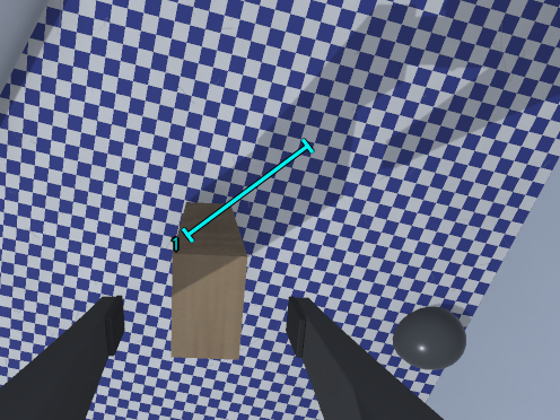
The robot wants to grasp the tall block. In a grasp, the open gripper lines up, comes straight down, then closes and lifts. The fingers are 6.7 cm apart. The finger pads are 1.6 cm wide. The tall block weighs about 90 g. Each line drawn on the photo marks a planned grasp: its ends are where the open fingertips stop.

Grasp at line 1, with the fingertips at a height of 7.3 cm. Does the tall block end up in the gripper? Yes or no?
No
